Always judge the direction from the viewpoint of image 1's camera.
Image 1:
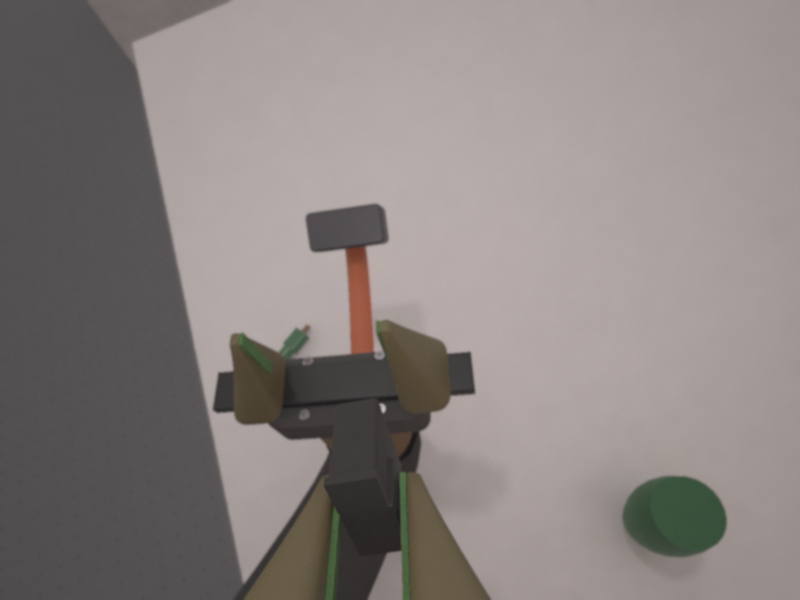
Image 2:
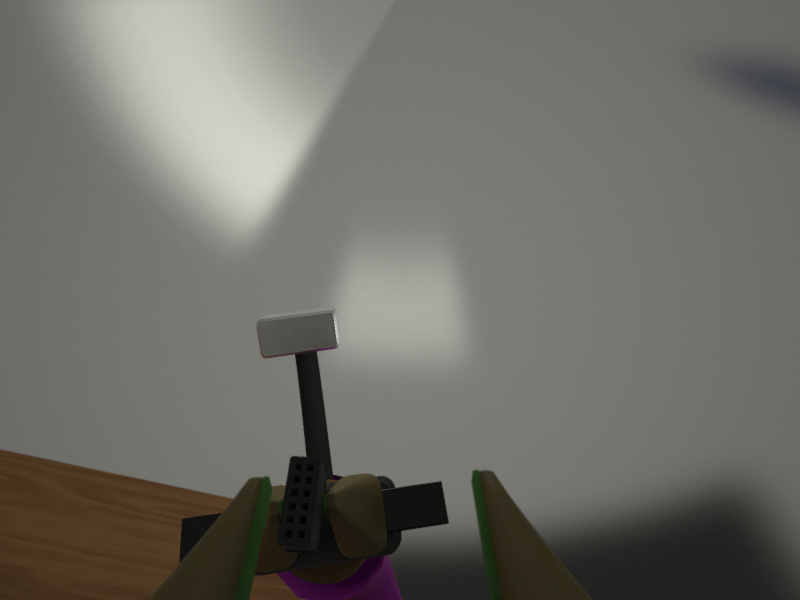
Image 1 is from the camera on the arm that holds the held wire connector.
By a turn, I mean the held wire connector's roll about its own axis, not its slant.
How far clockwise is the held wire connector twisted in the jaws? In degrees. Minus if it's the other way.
-11
